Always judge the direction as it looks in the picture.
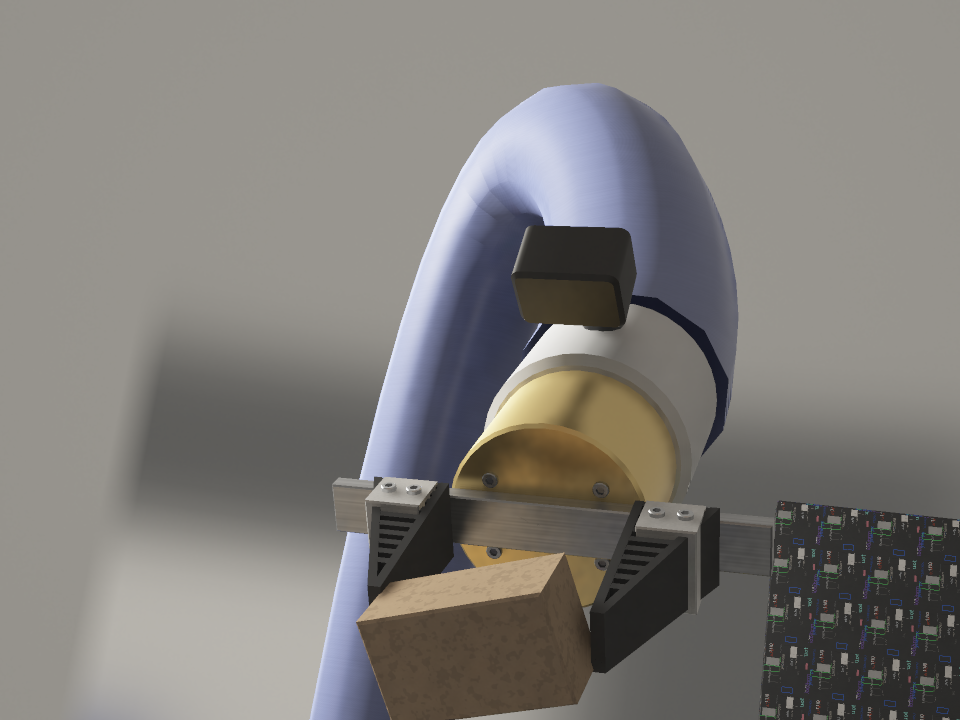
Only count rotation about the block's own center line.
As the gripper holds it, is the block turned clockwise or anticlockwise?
Anticlockwise
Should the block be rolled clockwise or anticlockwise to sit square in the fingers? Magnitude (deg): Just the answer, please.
16° clockwise
